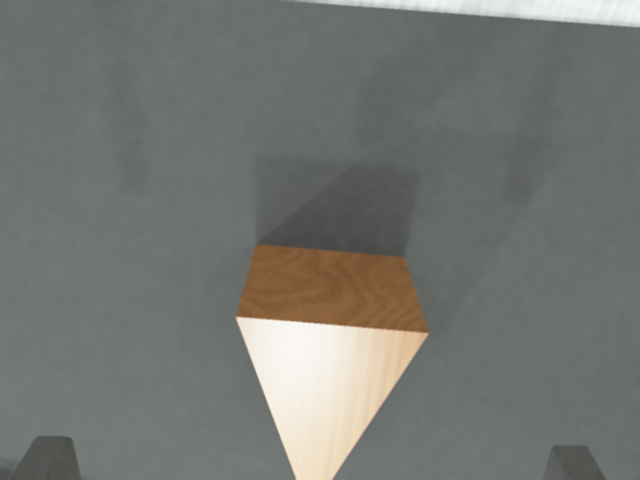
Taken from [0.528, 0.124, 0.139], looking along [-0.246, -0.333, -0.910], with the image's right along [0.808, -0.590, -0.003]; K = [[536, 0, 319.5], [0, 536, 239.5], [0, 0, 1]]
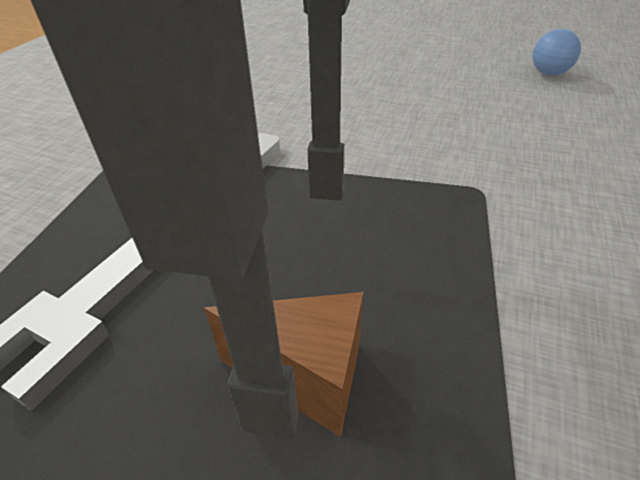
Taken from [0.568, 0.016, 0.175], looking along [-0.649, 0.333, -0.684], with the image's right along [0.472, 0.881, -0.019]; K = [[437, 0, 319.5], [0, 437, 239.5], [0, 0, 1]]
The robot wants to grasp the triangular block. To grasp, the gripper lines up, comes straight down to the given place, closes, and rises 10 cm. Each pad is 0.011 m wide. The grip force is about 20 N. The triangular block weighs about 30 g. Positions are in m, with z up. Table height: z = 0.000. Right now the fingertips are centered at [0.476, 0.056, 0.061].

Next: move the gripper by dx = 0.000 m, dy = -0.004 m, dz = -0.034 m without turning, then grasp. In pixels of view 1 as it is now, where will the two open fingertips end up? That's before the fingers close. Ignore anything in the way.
[144, 364] and [501, 371]

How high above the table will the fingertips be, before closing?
0.027 m

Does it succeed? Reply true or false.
true

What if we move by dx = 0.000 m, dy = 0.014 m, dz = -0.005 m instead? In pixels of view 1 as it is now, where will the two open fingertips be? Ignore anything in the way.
[35, 402] and [502, 410]

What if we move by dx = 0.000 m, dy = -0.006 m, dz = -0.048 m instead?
[165, 341] and [490, 347]

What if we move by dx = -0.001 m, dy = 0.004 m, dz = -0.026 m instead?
[108, 368] and [492, 376]

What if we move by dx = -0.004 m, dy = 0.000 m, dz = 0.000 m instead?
[63, 471] and [524, 479]
